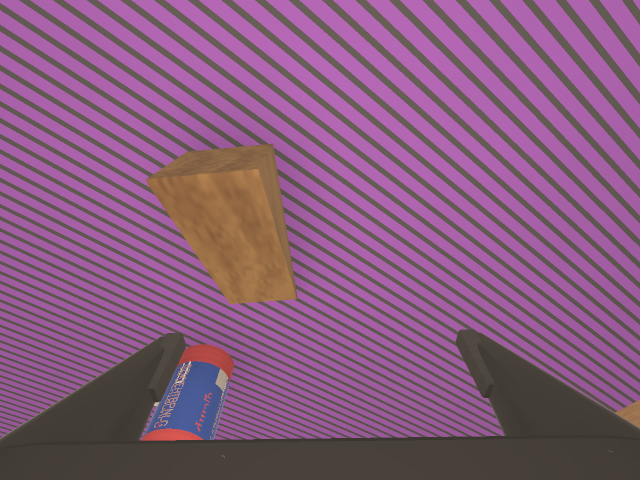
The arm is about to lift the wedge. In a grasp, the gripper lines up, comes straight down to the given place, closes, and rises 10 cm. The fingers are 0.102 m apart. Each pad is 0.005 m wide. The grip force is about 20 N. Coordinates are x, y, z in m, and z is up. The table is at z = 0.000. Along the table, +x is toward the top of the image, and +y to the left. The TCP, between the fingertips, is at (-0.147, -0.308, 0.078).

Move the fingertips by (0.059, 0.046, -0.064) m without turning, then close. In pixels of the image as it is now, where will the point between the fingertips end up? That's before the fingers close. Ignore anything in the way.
(221, 141)

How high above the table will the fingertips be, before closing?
0.014 m

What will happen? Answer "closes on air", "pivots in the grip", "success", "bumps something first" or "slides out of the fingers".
slides out of the fingers
